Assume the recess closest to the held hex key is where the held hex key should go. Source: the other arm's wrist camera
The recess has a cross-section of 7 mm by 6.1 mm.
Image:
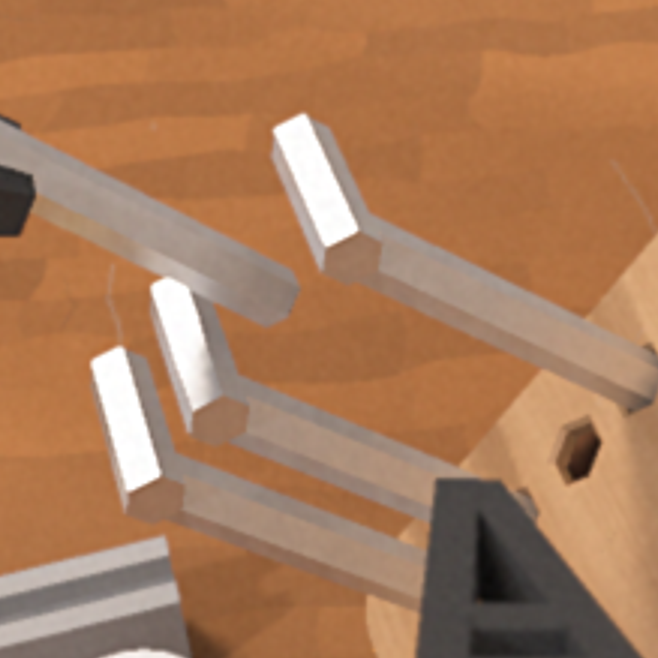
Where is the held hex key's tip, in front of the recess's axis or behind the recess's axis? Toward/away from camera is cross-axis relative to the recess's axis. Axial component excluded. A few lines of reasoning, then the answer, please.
Tip at (282, 300), recess at (574, 452)
Gap along the axis ≈ 32.3 mm
Pushed straight in, it lands at (517, 406)
Its miss has a component of 70.2 px away from the viewer
Scale that way ≈ 5.94 px/mm
Offset = 70.2 / 5.94 = 11.8 mm
Answer: Behind
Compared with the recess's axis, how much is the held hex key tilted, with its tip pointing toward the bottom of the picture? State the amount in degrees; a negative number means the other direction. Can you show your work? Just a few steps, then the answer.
Tip at (282, 300)
30 mm back along its center line: (34, 175)
If it were straight, that would be at (27, 185)
The difference has a component of 11.4 px toward the top of the picture
At about 10.99 px/mm, that's 11.4 / 10.99 = 1.0 mm
Its rear end leans asin(1.0 / 30) = 2° that way, so its tip points toward the bottom of the picture
Answer: 2
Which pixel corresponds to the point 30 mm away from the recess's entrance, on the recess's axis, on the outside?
(351, 353)
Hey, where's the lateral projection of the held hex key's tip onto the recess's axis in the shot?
(333, 344)
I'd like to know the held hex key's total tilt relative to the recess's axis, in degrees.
2
